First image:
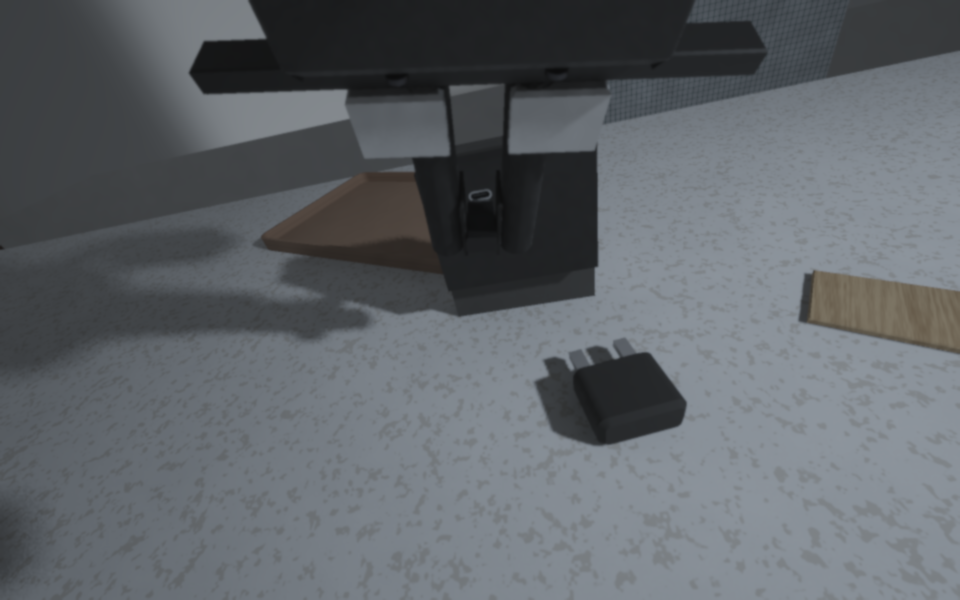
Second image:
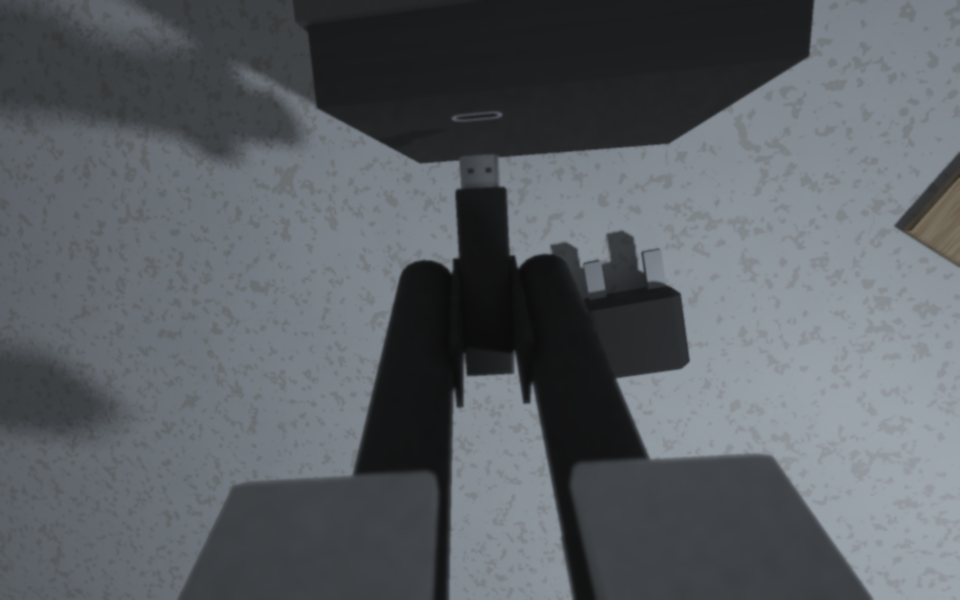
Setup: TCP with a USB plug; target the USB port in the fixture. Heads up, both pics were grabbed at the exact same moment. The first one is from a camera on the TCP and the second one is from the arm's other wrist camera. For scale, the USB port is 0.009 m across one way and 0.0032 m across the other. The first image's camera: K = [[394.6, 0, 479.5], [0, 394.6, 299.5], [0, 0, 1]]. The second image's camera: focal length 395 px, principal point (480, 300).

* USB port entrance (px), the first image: (480, 195)
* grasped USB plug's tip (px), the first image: (480, 201)
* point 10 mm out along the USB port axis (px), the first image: (480, 204)
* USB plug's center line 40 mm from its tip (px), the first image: (481, 237)
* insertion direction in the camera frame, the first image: [-0.01, -0.61, 0.79]
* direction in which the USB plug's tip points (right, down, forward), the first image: [-0.01, -0.53, 0.85]
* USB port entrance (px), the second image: (476, 116)
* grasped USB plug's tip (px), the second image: (478, 155)
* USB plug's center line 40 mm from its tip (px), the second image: (488, 344)
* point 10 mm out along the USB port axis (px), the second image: (479, 166)
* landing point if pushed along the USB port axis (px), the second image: (476, 116)
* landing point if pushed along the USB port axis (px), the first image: (480, 194)
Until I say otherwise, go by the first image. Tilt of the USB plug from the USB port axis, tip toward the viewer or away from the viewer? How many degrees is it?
away, 6°
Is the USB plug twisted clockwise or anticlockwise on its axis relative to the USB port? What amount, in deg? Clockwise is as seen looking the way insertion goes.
clockwise, 9°
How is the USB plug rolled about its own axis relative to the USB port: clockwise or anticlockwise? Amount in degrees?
clockwise, 9°
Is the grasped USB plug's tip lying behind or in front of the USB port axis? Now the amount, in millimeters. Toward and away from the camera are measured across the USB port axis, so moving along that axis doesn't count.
in front, 0.3 mm
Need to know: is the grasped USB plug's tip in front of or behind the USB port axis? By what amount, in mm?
in front, 0.3 mm
